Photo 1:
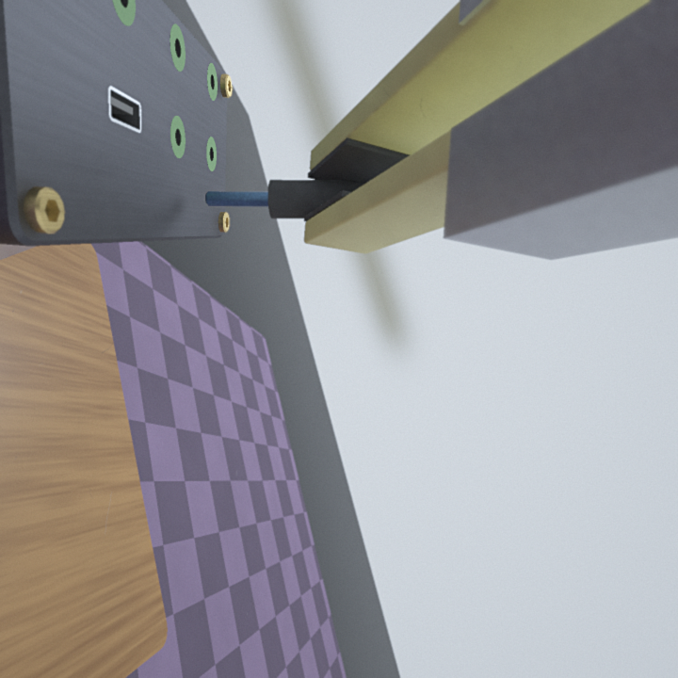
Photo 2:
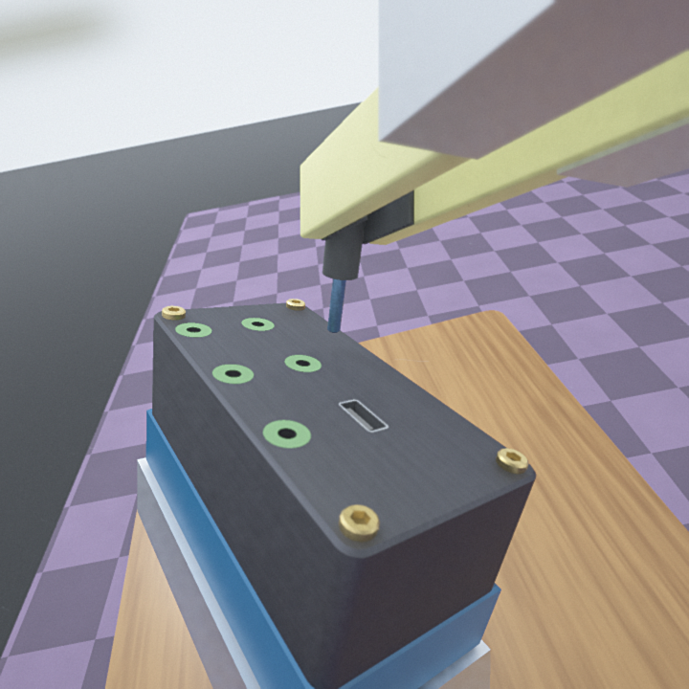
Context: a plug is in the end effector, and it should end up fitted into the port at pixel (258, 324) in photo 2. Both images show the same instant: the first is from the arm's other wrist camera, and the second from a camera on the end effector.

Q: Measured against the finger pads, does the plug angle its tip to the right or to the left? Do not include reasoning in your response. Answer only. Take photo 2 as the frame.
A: right

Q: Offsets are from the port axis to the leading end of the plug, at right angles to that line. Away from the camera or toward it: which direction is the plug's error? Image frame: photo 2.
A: Toward the camera.

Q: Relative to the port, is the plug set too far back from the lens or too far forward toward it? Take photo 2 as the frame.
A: Too far forward toward the lens, 9.7 mm.

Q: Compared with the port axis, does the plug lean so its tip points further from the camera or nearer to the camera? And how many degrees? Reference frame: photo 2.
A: 2° further

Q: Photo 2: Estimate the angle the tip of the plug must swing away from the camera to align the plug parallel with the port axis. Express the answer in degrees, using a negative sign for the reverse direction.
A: -2

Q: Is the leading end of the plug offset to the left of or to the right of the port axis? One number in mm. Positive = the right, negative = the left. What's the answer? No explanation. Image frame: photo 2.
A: 23.4

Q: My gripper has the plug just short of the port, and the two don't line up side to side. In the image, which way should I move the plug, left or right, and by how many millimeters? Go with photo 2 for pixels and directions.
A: Left, 23.4 mm
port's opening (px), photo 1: [211, 154]
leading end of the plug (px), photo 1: [206, 198]
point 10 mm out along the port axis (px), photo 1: [243, 156]
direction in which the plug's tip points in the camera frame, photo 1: [-1.00, -0.02, 0.02]
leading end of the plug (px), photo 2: [333, 331]
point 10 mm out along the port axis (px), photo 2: [261, 294]
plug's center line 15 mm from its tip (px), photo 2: [339, 284]
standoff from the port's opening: 5.2 mm
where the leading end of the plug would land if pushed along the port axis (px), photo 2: [330, 346]
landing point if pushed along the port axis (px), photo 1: [188, 197]

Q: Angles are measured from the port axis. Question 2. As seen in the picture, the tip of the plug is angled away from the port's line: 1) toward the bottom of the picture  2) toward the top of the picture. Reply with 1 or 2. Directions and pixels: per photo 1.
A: 1
